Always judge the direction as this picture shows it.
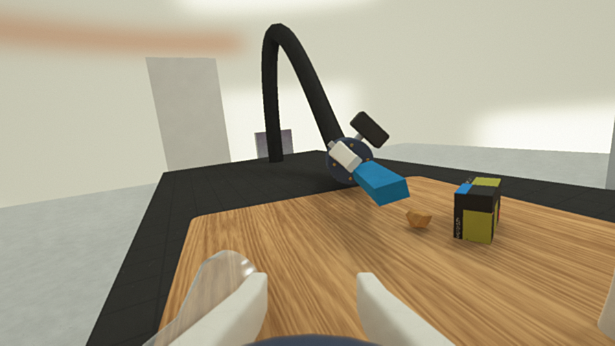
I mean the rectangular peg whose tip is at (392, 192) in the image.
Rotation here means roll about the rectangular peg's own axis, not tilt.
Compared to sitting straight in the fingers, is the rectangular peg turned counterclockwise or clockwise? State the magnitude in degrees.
Clockwise, 31°
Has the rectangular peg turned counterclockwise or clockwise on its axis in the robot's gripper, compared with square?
Clockwise
